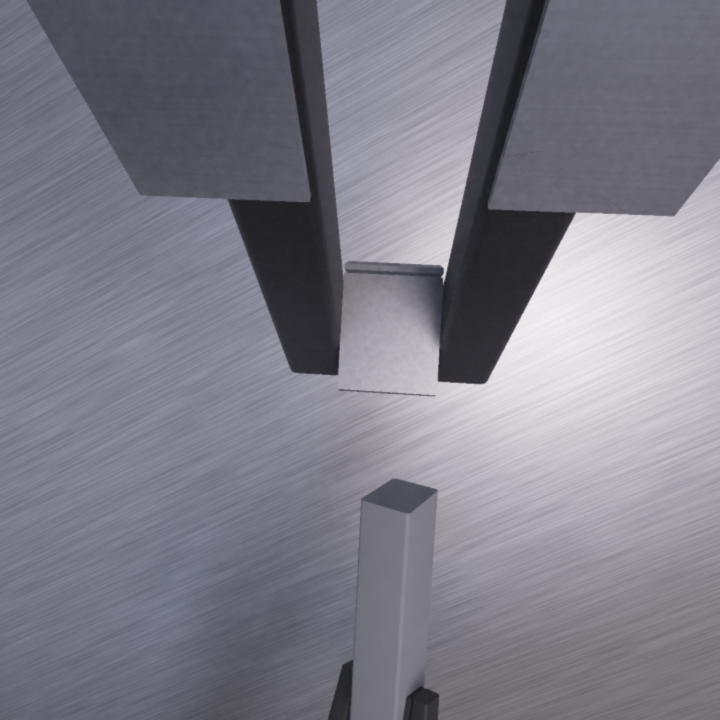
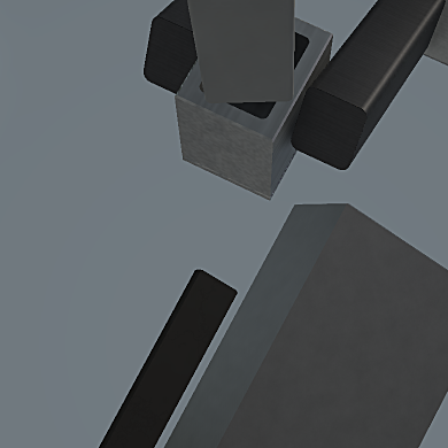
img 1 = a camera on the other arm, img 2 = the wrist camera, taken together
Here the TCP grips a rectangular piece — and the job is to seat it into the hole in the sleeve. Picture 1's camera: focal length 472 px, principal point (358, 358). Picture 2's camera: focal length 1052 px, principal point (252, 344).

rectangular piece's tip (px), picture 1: (400, 494)
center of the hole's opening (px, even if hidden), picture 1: (386, 388)
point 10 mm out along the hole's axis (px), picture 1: (384, 428)
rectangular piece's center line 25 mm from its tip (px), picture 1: (395, 577)
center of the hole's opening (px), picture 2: (254, 64)
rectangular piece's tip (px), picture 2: (248, 46)
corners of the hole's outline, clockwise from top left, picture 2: (244, 9), (311, 39), (265, 121), (197, 89)
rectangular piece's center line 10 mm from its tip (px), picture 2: (246, 16)
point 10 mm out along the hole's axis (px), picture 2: (255, 36)
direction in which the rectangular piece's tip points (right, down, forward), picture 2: [0.03, 0.19, 0.98]
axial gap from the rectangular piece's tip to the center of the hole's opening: 30.7 mm
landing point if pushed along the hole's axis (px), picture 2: (248, 132)
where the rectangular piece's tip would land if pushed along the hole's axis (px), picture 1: (407, 385)
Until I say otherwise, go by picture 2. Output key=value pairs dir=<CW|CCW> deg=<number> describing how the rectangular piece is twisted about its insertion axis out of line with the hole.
dir=CCW deg=28
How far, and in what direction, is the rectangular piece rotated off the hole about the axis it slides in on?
28 degrees counterclockwise
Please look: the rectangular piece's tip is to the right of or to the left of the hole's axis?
left
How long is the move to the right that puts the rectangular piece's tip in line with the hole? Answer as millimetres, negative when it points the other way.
1.2
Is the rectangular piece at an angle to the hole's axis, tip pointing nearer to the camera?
no
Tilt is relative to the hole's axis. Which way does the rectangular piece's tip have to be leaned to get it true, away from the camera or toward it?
Toward
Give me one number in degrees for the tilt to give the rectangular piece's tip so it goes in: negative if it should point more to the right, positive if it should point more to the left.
+2°
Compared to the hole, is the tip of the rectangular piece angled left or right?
Right.
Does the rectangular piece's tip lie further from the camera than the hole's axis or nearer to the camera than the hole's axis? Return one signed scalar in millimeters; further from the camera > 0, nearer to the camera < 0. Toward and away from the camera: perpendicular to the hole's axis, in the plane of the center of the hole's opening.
-15.1
